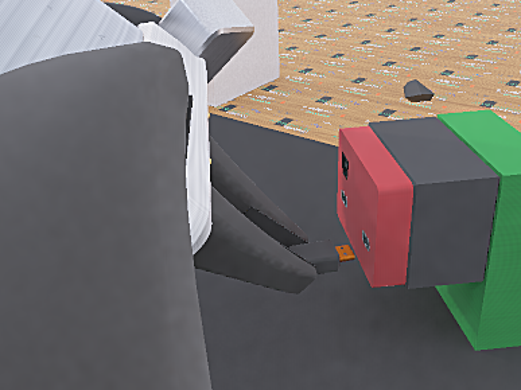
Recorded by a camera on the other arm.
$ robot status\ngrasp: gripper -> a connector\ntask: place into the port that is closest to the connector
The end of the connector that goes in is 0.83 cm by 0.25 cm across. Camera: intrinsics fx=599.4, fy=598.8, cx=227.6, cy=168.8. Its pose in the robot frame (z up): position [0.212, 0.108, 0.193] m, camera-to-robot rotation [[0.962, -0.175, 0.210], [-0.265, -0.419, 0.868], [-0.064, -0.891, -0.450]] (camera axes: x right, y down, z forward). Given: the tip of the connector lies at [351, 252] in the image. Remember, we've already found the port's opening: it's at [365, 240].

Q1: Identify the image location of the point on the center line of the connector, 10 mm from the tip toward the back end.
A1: [327, 256]
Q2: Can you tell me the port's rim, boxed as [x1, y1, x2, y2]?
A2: [362, 232, 369, 248]
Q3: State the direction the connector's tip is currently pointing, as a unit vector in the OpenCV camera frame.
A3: [0.98, -0.14, 0.14]
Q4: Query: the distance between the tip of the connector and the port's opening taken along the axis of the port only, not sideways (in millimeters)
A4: 7
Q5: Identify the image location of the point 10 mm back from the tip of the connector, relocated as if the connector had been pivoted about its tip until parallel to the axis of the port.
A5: [326, 254]
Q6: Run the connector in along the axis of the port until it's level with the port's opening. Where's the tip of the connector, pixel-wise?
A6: [369, 250]
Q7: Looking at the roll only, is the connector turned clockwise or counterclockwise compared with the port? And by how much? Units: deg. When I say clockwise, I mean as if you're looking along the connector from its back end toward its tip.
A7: Hard to tell from this view: somewhere between 18° clockwise and 12° counterclockwise. A closer look or another angle would help.
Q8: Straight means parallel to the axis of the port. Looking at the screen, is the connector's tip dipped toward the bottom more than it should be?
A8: No
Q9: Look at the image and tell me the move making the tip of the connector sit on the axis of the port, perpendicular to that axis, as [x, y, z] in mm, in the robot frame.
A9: [1.0, 5.1, 1.2]
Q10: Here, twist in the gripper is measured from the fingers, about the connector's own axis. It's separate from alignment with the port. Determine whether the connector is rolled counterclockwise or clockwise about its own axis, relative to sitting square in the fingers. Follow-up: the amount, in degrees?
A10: Hard to tell from this view: somewhere between 6° clockwise and 24° counterclockwise. A closer look or another angle would help.
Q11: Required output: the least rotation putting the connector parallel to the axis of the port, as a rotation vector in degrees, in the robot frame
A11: [0, 0, -6]
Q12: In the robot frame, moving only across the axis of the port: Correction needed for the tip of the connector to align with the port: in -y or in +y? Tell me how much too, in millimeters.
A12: 5 mm +y
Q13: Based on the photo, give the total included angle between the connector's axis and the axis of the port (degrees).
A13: 6
